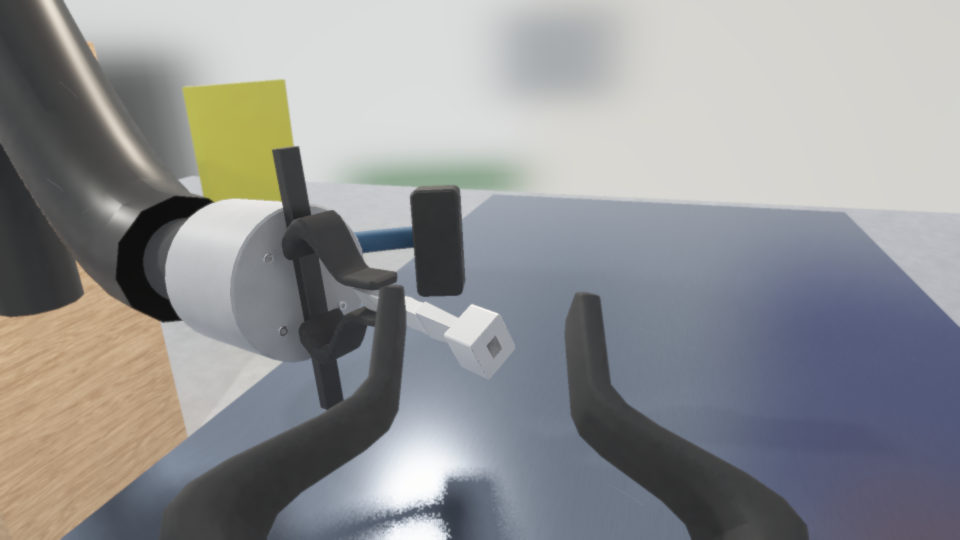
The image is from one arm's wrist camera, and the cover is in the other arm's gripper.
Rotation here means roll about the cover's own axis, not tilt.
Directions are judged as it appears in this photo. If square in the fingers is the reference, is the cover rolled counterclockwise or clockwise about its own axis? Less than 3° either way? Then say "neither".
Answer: counterclockwise
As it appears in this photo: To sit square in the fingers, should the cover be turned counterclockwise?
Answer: no
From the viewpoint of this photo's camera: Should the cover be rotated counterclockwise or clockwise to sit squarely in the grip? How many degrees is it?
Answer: clockwise, 26°
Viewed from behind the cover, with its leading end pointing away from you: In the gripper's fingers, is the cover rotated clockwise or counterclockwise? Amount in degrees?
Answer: clockwise, 26°
